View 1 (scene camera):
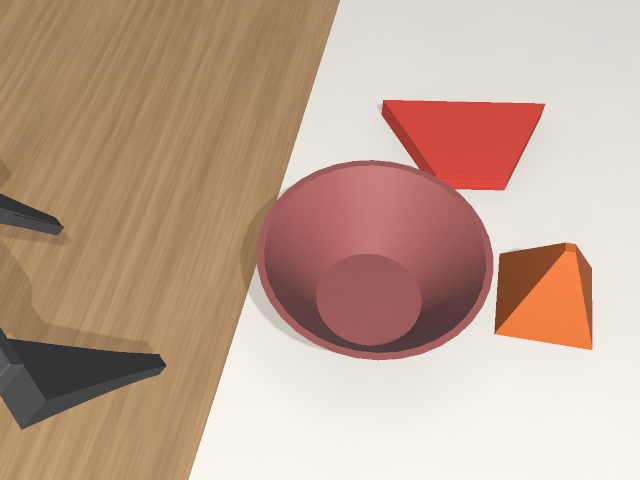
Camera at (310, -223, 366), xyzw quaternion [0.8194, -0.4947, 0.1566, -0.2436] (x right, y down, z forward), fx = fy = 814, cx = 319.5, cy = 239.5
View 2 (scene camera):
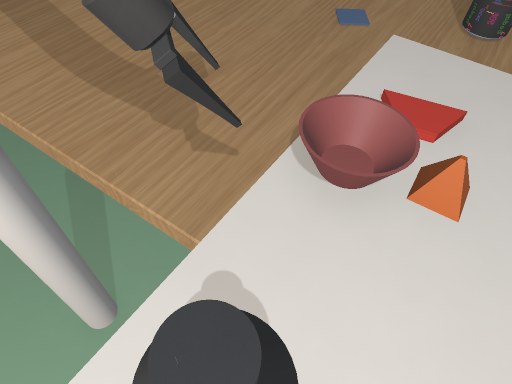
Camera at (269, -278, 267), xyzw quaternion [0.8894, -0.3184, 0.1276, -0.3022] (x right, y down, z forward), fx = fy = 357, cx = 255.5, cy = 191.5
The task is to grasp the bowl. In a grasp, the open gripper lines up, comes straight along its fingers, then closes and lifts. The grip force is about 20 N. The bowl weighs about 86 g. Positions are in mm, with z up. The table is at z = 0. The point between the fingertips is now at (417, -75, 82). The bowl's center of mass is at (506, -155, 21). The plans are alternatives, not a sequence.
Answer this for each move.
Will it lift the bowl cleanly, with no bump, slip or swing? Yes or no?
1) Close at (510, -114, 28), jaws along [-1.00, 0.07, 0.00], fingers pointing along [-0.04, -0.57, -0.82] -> No
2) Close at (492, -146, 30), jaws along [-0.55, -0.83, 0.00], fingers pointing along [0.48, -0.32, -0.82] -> No
